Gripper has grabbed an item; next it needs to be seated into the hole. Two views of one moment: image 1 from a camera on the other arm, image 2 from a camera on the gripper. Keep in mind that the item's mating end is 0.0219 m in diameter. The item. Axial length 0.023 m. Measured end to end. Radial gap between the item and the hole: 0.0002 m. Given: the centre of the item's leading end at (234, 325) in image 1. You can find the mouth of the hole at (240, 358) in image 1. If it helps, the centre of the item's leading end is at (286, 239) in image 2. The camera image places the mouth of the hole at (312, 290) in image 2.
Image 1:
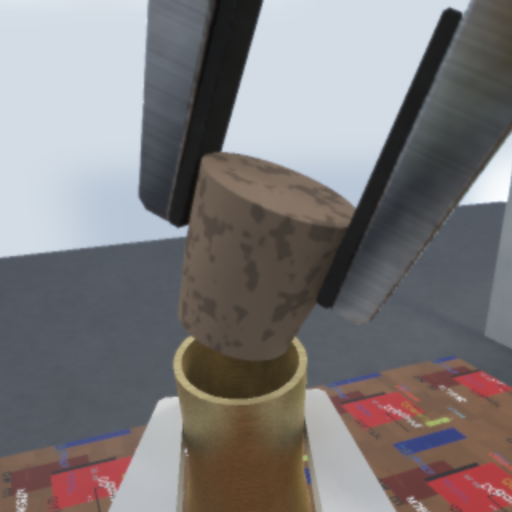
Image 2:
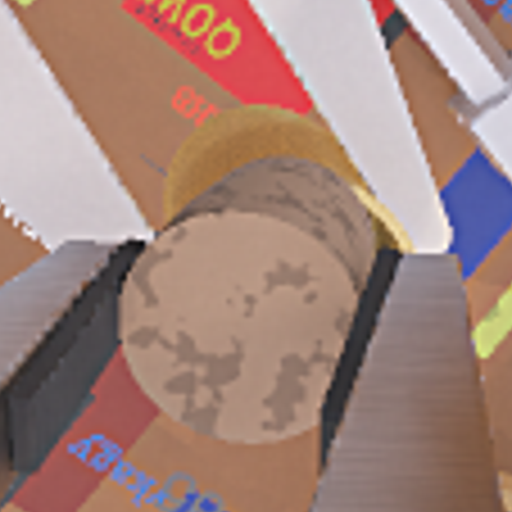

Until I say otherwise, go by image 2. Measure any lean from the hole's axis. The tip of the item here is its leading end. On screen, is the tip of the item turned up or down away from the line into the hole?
up

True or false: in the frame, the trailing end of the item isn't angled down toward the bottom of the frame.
False

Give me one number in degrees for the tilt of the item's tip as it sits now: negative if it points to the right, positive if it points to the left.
-14°

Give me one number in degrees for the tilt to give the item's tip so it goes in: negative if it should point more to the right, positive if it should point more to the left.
+14°

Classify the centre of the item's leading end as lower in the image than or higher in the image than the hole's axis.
Higher
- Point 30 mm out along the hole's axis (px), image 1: (232, 206)
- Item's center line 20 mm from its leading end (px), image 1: (276, 208)
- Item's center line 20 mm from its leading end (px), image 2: (247, 316)
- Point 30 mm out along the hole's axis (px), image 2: (338, 336)
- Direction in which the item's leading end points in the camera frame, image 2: [0.11, -0.26, 0.96]
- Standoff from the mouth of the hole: 13.8 mm
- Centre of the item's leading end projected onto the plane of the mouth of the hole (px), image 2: (277, 225)
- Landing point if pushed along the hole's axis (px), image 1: (238, 388)

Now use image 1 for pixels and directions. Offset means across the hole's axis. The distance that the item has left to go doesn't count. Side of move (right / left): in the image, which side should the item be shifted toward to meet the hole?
Right

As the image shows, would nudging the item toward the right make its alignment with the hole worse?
No
